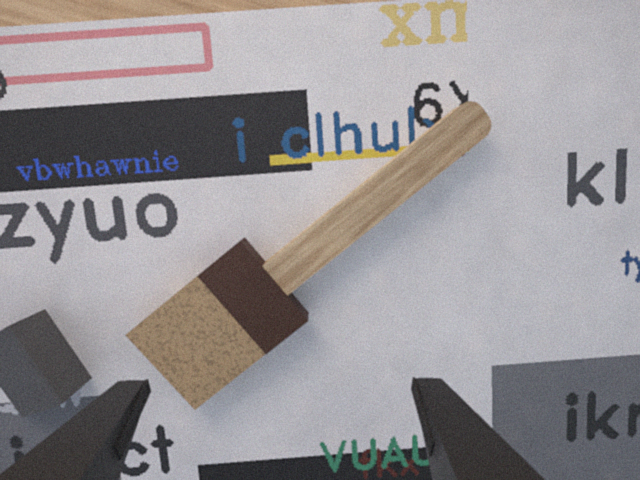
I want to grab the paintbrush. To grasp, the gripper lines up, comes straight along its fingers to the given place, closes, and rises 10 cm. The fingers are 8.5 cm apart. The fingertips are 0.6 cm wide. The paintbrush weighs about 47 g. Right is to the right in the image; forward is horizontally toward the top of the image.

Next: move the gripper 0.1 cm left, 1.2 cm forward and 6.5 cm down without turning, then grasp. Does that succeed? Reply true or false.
false

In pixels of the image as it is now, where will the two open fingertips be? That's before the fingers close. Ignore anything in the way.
(200, 295) and (376, 294)

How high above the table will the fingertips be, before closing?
0.5 cm
